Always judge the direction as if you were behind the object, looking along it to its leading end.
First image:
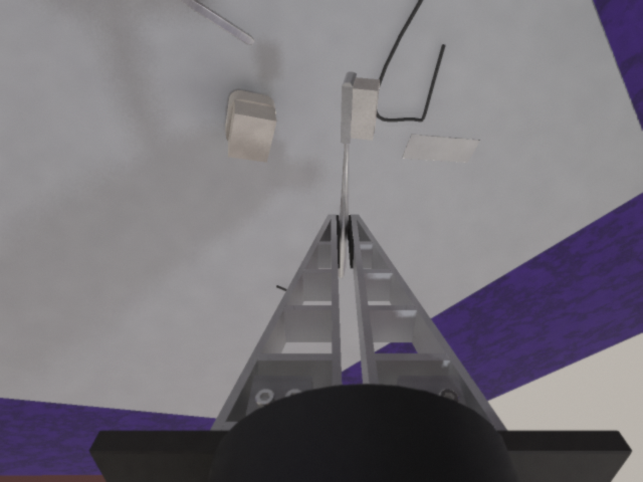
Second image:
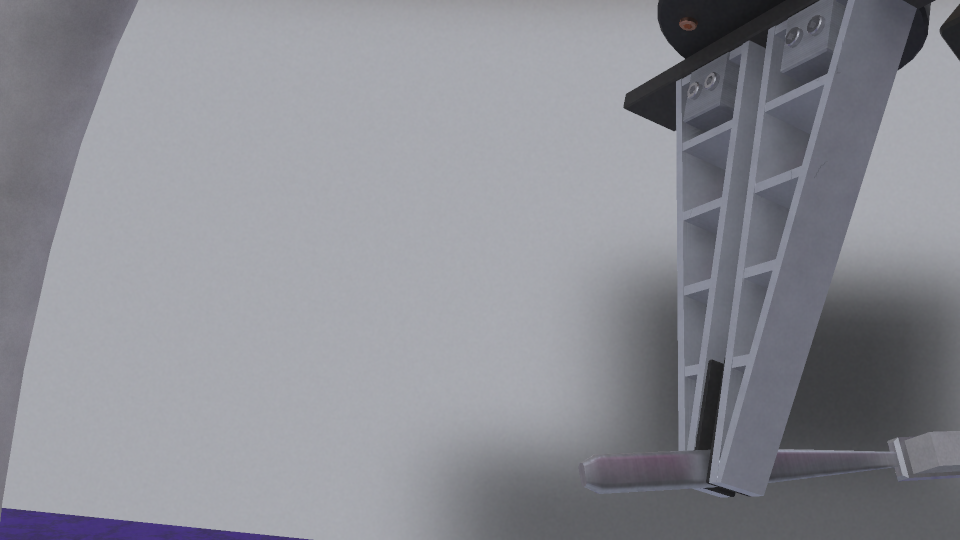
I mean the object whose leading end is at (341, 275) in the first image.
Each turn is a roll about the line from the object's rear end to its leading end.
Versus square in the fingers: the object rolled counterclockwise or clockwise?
Clockwise

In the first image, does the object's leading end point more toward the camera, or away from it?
Away

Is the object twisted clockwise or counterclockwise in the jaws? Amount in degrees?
11 degrees clockwise
